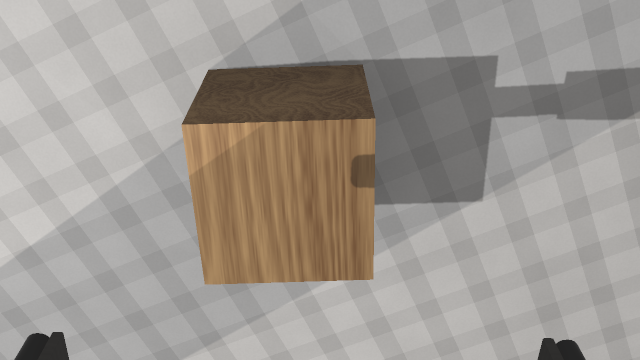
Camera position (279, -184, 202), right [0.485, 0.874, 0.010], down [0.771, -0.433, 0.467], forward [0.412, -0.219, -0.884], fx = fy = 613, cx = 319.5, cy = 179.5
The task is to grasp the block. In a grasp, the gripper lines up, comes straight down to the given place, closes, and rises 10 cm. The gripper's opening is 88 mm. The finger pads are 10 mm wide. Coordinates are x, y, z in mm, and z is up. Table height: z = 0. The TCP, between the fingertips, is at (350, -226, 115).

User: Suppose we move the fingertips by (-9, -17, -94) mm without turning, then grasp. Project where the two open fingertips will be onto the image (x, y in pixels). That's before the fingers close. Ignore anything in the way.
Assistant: (111, 144) and (383, 149)

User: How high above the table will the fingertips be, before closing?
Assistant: 21 mm

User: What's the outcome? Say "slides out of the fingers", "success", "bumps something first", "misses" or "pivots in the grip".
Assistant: success
